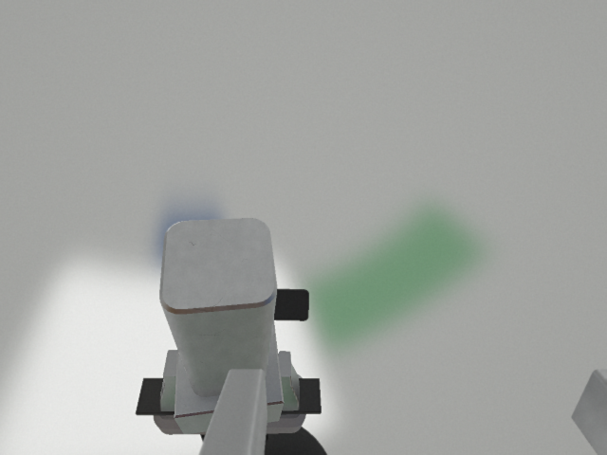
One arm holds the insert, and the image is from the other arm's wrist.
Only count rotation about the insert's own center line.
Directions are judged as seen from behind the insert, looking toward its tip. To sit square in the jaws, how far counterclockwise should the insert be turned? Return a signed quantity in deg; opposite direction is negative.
+7.1
